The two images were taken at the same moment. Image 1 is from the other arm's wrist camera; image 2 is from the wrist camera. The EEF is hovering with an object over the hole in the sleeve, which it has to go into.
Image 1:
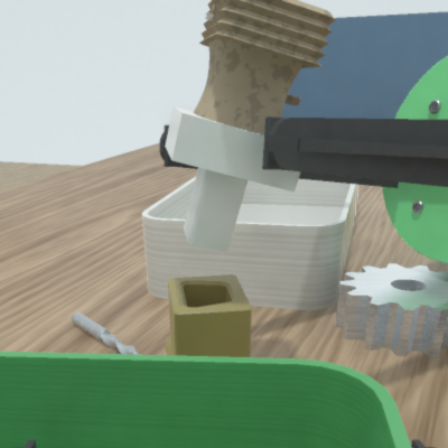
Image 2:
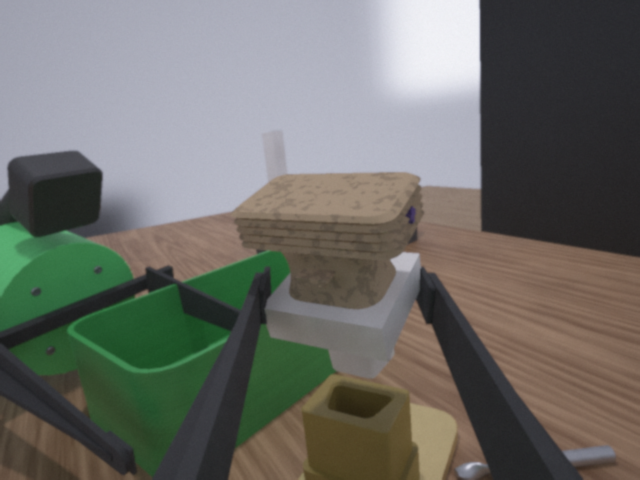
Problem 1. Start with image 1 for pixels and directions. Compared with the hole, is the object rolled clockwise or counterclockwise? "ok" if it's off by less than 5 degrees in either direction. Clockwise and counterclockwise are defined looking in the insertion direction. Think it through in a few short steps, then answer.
Across its bottom, its midline runs from (186, 236) to (224, 245)
Matched to the hole, that would run from (186, 236) to (224, 245)
So it's rolled about 0°
Answer: ok
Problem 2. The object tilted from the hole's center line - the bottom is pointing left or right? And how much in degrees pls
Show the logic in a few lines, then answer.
Bottom at (205, 241)
50 mm back along its center line: (253, 55)
If it were straight, that would be at (202, 47)
The difference has a component of 52.4 px right
At about 3.84 px/mm, that's 52.4 / 3.84 = 13.6 mm
Its top leans asin(13.6 / 50) = 16° that way, so its bottom points left
Answer: left, 16 degrees
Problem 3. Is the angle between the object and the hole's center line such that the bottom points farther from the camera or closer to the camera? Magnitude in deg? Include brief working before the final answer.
If it were straight, the object would be seen about 74° from end-on
It's seen about 78° from end-on
Its top leans 78 - 74 = 4° farther from the camera, so its bottom points closer to the camera
Answer: closer, 4 degrees
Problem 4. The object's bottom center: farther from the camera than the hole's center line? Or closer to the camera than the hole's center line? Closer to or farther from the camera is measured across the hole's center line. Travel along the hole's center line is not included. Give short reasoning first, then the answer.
Image 1: bottom at (205, 241), hole at (207, 292)
Image 2: bottom at (360, 360), hole at (355, 399)
Let g be the gap along the axis, d the offset away from image 1's camera, and s the offset to the right in image 1
s ≈ -0.3 mm
In image 1 it looks 15.2 mm out along the axis: 0.94 g + 0.35 d = 15.2
In image 2 it looks 2.5 mm across the axis (right is positive): 0.83 d - 0.55 s = 2.5
Solving: g = 15.1 mm, d = 2.8 mm
Answer: farther
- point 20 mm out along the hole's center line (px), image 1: (206, 227)
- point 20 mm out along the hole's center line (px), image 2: (350, 346)
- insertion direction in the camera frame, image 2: [0.10, 0.97, 0.24]
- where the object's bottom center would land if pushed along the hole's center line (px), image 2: (363, 401)
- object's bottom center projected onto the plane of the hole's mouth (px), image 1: (206, 289)
